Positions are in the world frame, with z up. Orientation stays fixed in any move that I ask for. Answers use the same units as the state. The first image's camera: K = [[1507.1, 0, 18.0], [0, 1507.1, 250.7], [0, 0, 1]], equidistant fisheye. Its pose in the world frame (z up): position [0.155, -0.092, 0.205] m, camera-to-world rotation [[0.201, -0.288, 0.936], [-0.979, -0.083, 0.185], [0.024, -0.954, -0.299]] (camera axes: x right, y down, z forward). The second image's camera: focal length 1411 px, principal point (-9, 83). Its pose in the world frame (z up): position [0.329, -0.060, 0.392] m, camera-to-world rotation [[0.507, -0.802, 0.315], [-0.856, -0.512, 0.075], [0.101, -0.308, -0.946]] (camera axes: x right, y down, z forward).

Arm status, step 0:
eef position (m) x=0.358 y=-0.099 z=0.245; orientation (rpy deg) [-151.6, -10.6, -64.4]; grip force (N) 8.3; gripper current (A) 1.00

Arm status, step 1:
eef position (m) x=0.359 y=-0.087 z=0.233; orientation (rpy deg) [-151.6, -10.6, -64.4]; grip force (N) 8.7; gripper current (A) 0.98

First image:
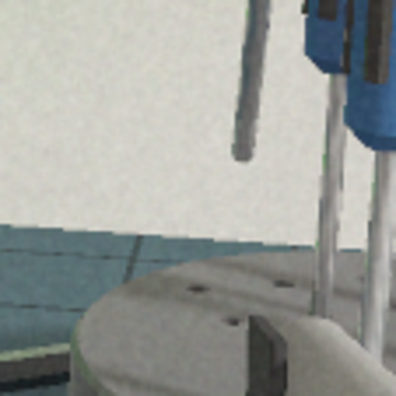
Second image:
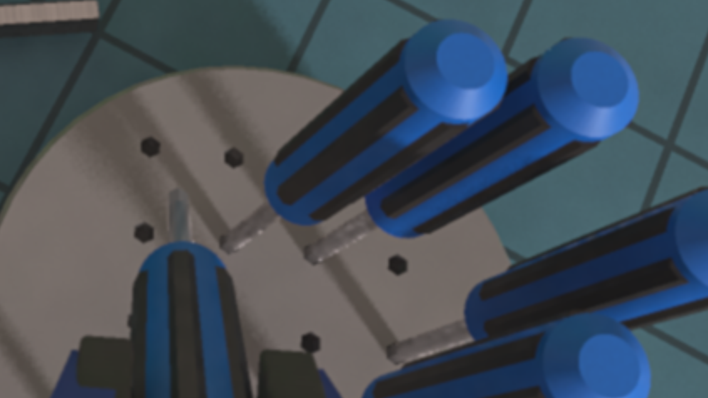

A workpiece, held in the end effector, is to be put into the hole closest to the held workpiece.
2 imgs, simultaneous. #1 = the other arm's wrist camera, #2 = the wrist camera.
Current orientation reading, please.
[-151.6, -10.6, -64.4]
